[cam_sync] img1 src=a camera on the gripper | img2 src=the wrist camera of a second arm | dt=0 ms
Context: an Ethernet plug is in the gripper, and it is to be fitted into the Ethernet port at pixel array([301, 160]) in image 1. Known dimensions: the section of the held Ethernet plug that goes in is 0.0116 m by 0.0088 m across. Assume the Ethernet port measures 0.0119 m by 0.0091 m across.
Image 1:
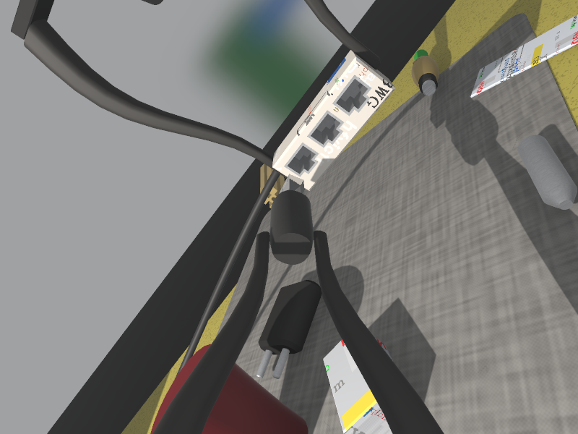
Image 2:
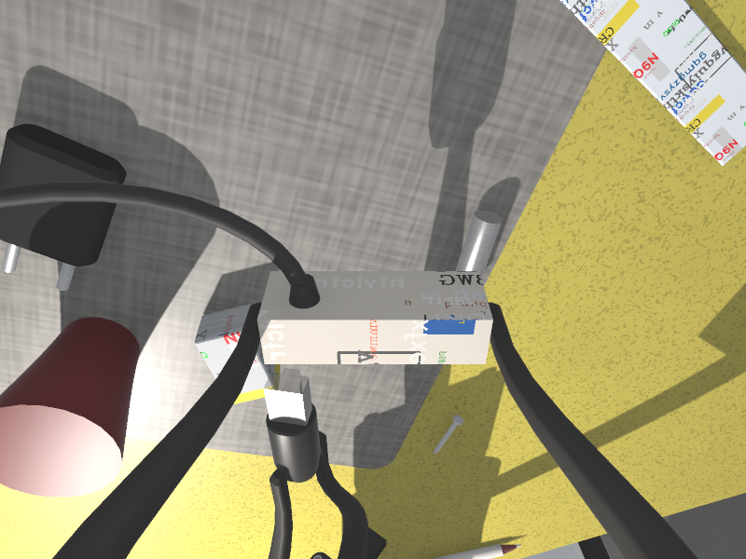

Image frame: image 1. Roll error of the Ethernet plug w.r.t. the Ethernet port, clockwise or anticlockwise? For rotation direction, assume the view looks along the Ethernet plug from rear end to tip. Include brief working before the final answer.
Across its tip, its midline runs from (280, 183) to (299, 191)
Matched to the Ethernet port, that would run from (281, 182) to (298, 193)
So it's rolled about 10° anticlockwise
=> Anticlockwise
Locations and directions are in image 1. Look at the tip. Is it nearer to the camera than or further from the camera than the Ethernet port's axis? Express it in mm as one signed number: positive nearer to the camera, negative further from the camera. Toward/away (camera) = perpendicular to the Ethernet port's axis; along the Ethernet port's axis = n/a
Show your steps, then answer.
Image 1: tip at (290, 187), Ethernet port at (301, 160)
Image 2: tip at (286, 382), Ethernet port at (309, 345)
Let g be the gap along the axis, d the offset away from image 1's camera, and s the offset to the right in image 1
s ≈ -4.6 mm
In image 1 it looks 11.4 mm out along the axis: 0.41 g + 0.91 d + 0.03 s = 11.4
In image 2 it looks 9.8 mm out along the axis: 0.74 g - 0.48 d - 0.48 s = 9.8
Solving: g = 14.3 mm, d = 6.2 mm
=> -6.2
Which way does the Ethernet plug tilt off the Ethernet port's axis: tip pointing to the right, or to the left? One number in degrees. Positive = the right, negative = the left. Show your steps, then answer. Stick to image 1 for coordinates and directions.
Tip at (290, 187)
30 mm back along its center line: (291, 229)
If it were straight, that would be at (289, 227)
The difference has a component of 2.1 px to the right
At about 2.79 px/mm, that's 2.1 / 2.79 = 0.8 mm
Its rear end leans asin(0.8 / 30) = 2° that way, so its tip points to the left
=> -2
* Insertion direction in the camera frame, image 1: [0.01, -0.54, 0.84]
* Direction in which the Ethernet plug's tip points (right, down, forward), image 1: [-0.01, -0.55, 0.83]
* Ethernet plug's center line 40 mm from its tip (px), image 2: (298, 462)
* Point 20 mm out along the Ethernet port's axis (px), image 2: (314, 395)
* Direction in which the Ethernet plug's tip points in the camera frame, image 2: [0.00, -0.79, -0.61]
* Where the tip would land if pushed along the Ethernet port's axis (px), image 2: (281, 345)
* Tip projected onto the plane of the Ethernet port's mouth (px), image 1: (290, 172)
